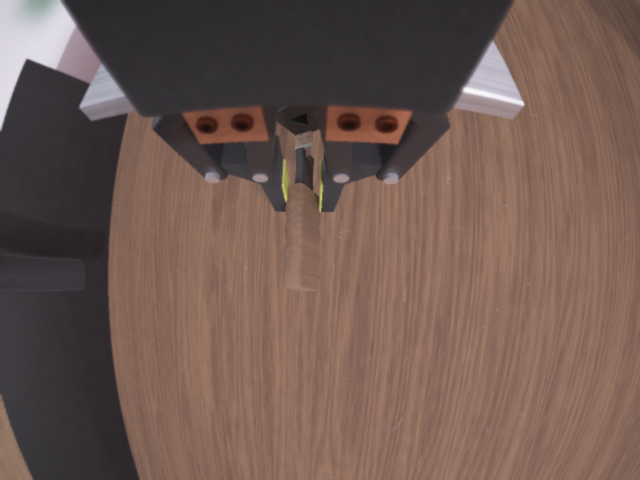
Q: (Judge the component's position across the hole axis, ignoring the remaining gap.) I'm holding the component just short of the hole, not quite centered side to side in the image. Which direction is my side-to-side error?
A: Rightward.

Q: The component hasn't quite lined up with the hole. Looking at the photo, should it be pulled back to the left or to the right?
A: It should be pulled back to the left.

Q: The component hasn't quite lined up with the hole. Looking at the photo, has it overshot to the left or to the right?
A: It has overshot to the right.

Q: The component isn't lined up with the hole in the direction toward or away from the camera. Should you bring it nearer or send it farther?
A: Farther

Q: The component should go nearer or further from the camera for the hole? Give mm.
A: Further, 3.3 mm.
